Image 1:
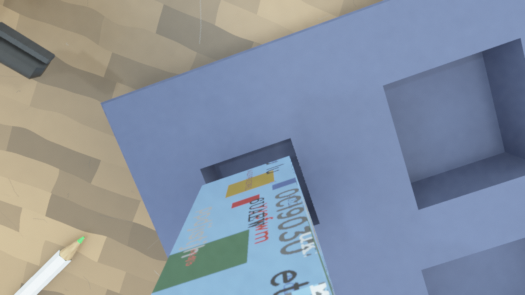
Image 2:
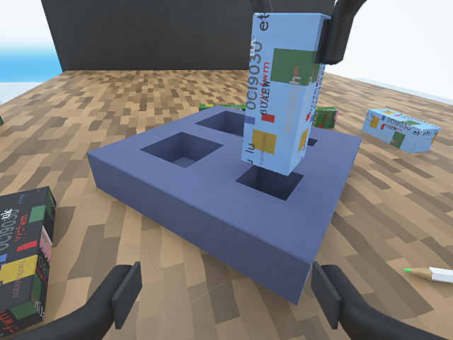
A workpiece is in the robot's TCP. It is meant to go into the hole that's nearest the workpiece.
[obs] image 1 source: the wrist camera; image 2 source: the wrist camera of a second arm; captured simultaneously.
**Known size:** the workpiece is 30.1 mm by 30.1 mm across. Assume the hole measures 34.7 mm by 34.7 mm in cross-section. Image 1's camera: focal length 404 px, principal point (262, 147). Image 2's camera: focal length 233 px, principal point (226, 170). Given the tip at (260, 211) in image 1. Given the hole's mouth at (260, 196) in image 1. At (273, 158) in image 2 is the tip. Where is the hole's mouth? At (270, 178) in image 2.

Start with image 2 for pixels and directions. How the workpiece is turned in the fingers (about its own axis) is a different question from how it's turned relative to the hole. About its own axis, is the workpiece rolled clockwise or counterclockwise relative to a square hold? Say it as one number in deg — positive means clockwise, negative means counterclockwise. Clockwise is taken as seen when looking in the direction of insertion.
-19
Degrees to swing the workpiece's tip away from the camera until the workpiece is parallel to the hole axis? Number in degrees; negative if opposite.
0
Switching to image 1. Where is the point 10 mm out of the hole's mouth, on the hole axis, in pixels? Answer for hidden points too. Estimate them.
(260, 206)
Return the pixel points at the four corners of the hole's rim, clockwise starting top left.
(199, 169), (290, 137), (319, 223), (232, 252)
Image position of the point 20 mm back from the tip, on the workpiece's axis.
(260, 237)
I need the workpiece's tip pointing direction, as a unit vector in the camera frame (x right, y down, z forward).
[0.00, -0.22, 0.98]
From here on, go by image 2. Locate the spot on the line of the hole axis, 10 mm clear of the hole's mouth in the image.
(272, 165)
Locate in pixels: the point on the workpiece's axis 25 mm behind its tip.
(279, 120)
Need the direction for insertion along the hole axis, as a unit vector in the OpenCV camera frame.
[-0.04, 0.86, 0.51]
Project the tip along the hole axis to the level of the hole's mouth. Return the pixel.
(270, 178)
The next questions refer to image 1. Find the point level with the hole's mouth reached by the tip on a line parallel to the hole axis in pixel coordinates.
(260, 196)
